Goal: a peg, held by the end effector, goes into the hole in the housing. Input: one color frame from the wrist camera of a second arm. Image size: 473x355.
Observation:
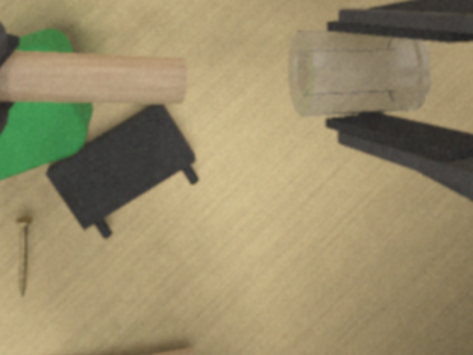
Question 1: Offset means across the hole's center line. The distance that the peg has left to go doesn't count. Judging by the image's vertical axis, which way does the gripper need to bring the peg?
Up

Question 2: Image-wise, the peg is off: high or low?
Low

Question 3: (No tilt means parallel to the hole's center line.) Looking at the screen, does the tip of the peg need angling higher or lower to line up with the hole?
Higher

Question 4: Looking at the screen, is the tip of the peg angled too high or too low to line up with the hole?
Too low

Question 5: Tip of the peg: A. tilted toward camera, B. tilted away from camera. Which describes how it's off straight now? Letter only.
B

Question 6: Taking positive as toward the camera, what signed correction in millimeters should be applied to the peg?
-3.3 mm

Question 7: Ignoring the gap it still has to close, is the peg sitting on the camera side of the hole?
Yes

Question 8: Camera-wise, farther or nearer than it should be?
Nearer
